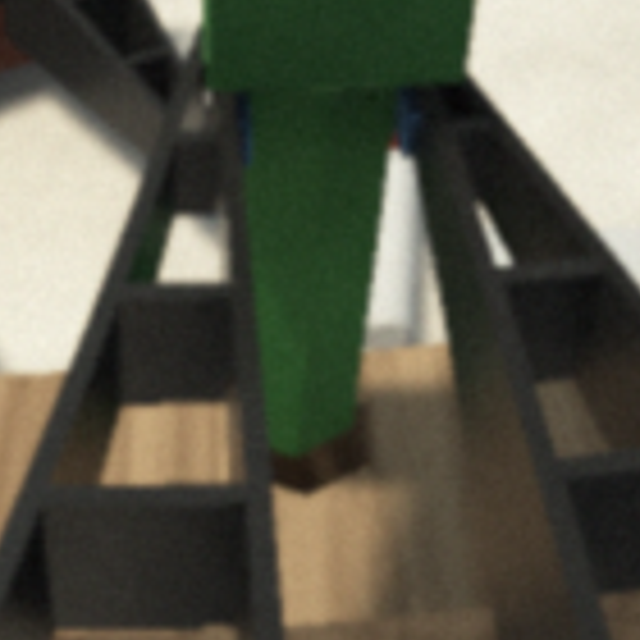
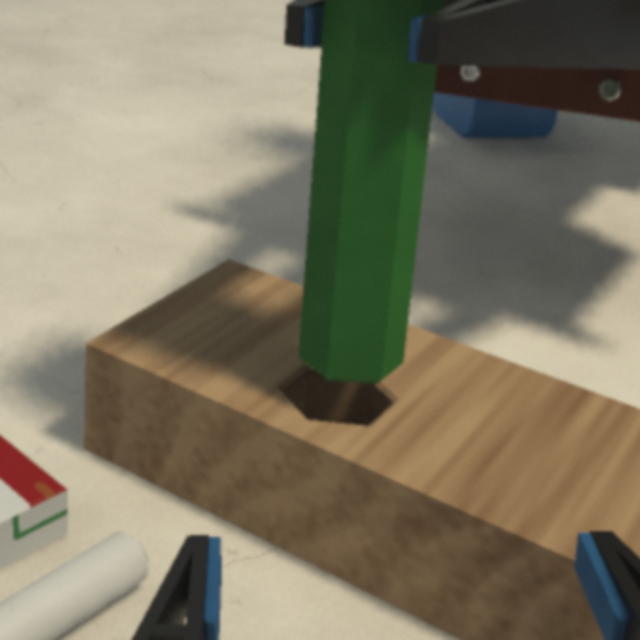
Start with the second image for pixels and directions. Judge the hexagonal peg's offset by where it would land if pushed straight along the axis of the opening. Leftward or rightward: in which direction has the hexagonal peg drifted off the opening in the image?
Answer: Rightward
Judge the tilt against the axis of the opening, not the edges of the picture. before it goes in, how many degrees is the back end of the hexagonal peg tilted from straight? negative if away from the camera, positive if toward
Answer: -6.4°
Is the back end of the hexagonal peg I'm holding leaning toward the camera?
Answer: No.
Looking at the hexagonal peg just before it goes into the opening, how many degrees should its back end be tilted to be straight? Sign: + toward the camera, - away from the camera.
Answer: +6.4°
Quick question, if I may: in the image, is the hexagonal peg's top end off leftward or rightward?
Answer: It is off 2.7° leftward.
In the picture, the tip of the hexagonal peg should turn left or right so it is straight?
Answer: left
